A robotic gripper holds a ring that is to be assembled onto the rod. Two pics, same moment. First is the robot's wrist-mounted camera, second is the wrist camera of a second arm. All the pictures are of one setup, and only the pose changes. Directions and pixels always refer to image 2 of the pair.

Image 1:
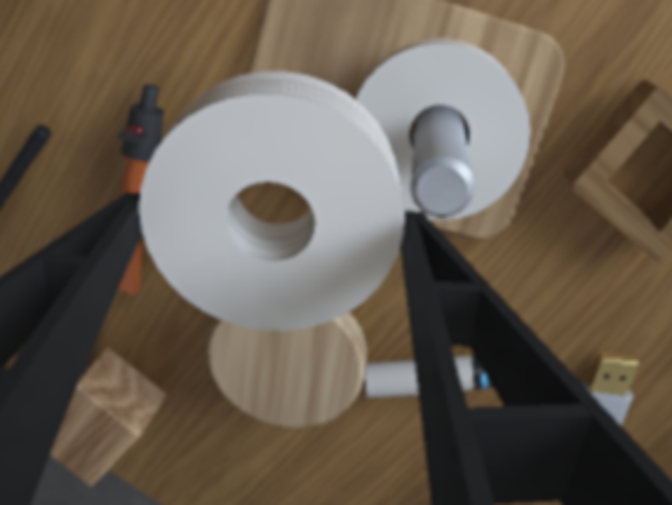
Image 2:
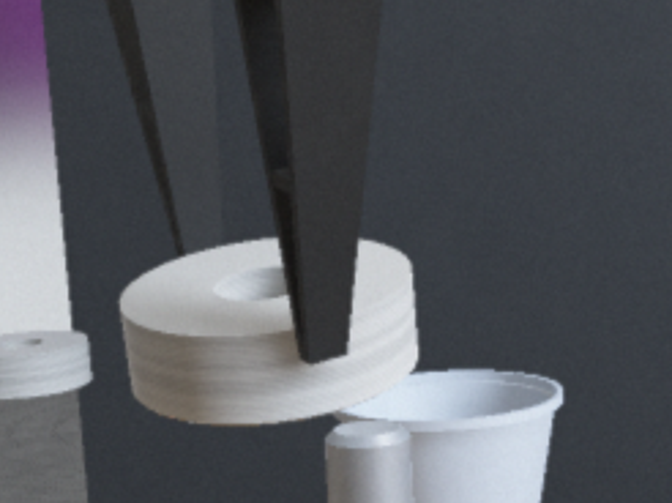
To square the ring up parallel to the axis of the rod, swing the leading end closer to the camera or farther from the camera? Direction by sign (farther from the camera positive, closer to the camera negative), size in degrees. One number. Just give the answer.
-10
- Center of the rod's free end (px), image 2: (367, 428)
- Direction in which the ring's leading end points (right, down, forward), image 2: [0.15, 0.88, 0.45]

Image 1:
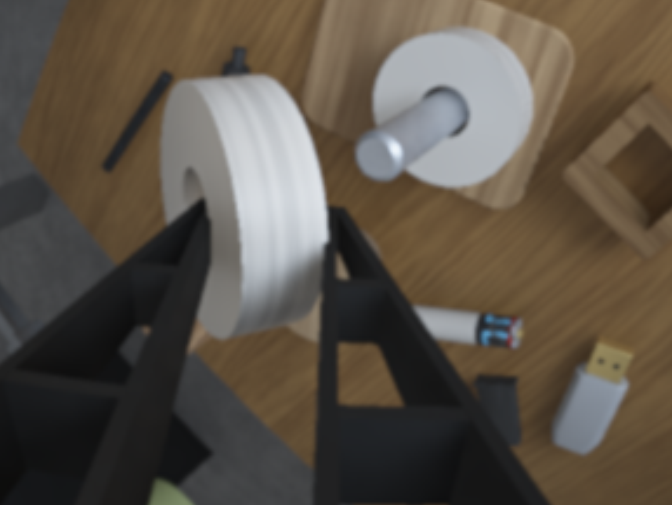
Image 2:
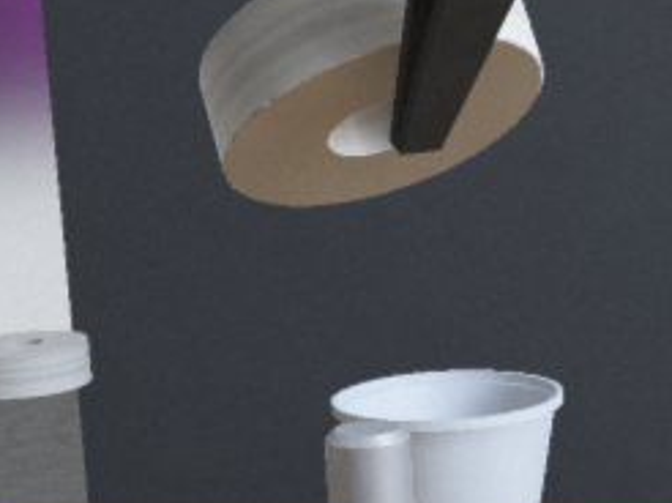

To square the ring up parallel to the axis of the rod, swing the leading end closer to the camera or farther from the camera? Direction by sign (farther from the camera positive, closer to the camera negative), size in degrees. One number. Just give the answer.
+30
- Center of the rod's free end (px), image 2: (367, 428)
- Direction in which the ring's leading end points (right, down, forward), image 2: [0.22, 0.95, -0.23]

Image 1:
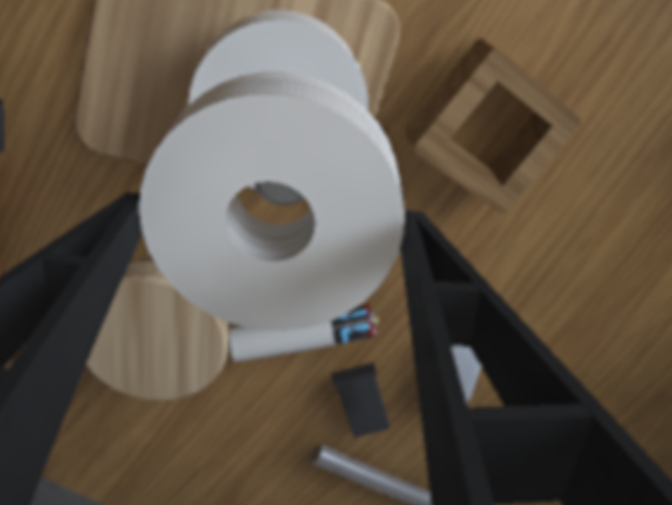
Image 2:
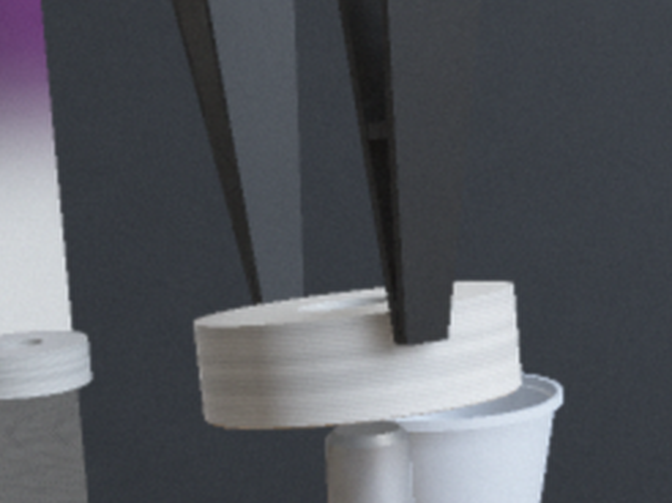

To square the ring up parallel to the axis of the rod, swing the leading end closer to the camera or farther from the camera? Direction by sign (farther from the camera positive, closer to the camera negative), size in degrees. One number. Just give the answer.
+5
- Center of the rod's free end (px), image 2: (367, 428)
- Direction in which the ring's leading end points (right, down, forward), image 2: [0.13, 0.97, 0.21]

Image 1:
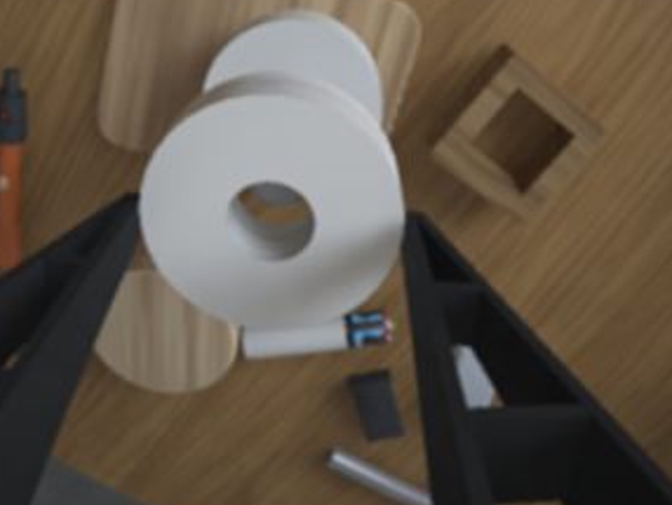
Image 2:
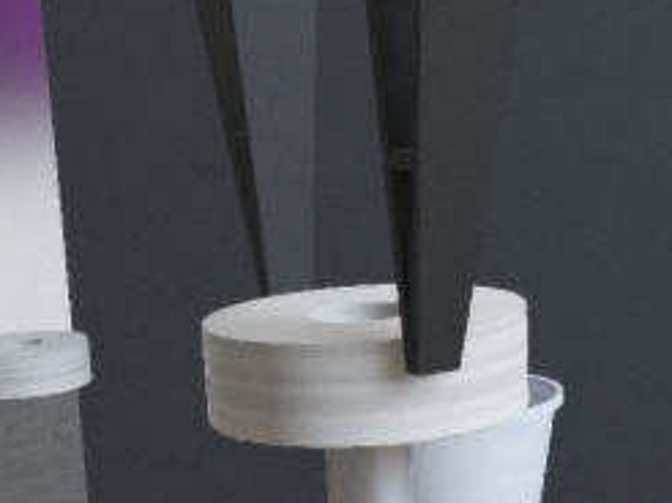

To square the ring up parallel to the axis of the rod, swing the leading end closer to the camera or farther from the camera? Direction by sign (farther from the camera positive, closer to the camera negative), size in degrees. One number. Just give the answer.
0
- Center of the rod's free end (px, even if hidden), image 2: (367, 428)
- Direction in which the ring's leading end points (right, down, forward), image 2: [0.09, 0.95, 0.30]

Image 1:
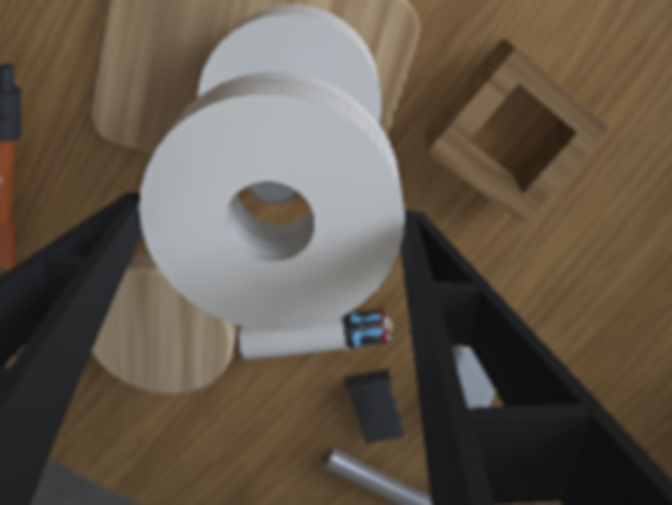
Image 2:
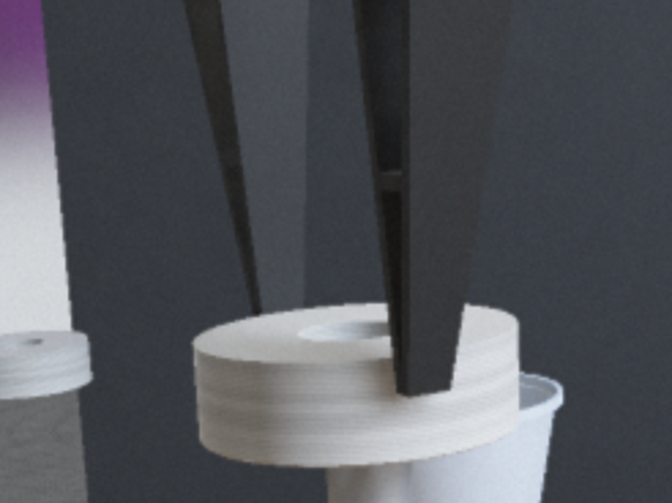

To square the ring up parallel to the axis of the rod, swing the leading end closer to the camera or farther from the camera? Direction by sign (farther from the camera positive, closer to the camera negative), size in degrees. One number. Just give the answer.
+1
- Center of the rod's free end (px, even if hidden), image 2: (367, 428)
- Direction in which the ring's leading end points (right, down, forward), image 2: [0.09, 0.95, 0.29]
